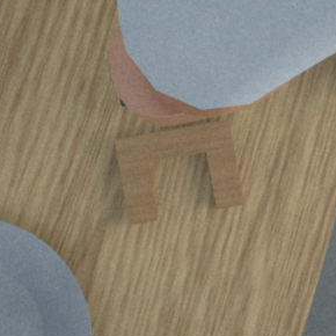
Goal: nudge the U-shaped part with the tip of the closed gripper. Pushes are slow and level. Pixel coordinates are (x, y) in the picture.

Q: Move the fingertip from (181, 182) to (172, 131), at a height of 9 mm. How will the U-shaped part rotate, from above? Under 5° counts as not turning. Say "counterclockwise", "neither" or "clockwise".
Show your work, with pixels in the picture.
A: In the picture, it goes mostly up.
The center of mass is at (177, 164).
The push's line passes through the center of mass.
Pushing up, through the center of mass, slides it with almost no turn.
Answer: neither
